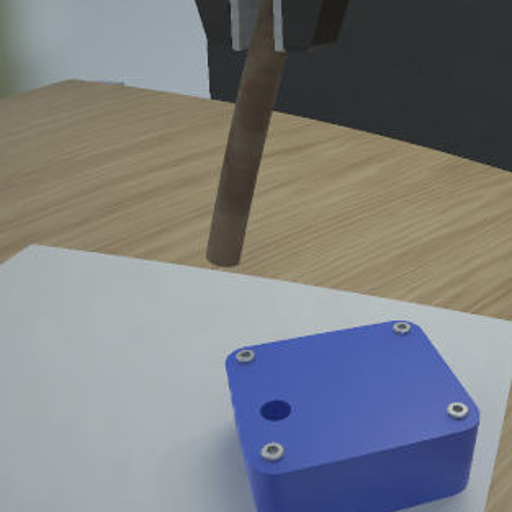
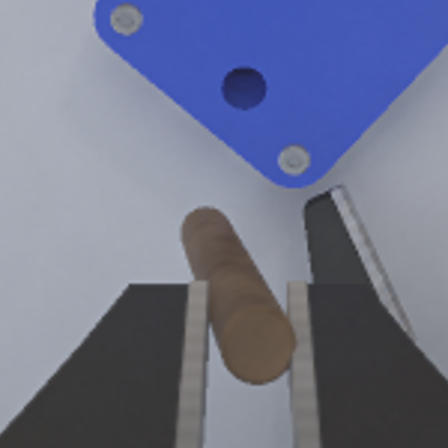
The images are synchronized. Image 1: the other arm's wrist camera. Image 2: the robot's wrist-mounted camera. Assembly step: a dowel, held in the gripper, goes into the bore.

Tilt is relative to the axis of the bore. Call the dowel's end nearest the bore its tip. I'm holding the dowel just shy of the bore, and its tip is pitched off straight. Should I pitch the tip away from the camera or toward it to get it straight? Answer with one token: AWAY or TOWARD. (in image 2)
TOWARD

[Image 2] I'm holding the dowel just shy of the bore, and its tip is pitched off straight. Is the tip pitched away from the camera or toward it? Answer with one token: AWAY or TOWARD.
AWAY

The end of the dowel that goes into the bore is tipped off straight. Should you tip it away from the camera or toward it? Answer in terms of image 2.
toward

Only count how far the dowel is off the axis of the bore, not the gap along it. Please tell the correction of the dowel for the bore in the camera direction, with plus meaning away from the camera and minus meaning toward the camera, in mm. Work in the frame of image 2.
-5.6 mm

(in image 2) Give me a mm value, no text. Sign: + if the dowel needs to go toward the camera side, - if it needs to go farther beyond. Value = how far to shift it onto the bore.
5.6

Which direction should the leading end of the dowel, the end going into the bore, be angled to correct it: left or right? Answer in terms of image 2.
right

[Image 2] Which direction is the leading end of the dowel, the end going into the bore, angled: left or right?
left

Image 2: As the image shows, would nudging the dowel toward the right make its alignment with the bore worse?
No

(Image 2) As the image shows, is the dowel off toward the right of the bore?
No

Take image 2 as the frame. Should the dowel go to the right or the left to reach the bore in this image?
The right
